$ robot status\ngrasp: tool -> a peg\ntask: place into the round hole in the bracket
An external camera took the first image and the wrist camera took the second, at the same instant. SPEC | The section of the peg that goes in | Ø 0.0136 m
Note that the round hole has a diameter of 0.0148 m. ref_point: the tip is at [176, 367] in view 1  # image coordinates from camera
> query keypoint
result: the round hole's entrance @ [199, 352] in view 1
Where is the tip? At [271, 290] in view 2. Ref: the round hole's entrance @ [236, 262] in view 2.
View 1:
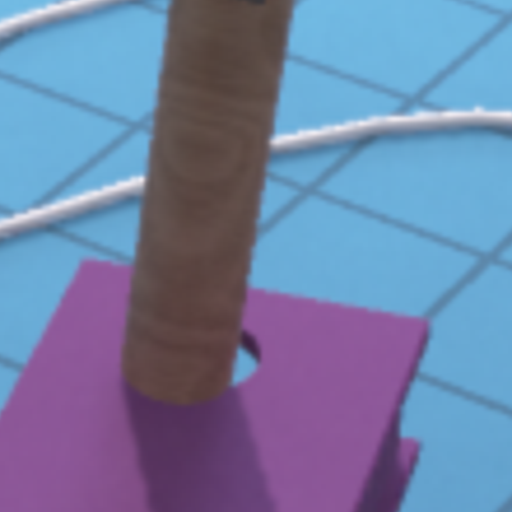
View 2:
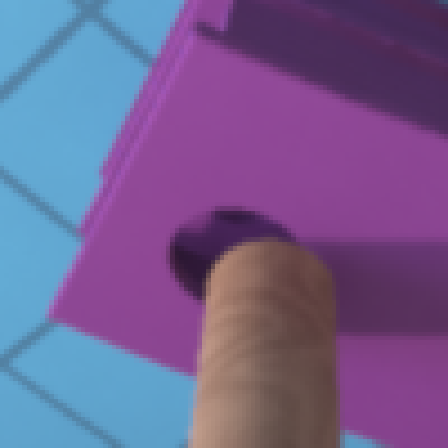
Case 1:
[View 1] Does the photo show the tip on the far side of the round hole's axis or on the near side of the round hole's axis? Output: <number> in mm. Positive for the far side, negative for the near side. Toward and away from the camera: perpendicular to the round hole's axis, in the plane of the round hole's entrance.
-4.3

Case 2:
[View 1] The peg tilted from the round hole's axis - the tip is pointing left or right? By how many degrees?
5 deg left

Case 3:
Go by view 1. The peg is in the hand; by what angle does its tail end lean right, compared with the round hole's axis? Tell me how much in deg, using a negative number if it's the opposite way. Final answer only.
5

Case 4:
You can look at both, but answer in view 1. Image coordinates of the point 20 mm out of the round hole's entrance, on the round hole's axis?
[204, 213]

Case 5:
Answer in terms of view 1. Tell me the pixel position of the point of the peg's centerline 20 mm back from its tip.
[197, 232]

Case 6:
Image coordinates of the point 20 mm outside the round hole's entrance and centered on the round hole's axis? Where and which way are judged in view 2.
[218, 374]

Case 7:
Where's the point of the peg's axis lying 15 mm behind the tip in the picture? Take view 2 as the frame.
[268, 366]

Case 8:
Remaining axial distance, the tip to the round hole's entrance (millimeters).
0.8 mm

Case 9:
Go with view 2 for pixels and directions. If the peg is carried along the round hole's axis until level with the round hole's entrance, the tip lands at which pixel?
[271, 286]

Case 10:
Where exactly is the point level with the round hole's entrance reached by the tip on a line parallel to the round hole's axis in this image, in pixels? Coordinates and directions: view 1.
[176, 373]

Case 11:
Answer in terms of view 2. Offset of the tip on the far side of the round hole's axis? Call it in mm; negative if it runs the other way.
2.8

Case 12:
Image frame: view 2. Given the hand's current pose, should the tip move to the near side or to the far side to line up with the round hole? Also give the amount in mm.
2.8 mm to the near side
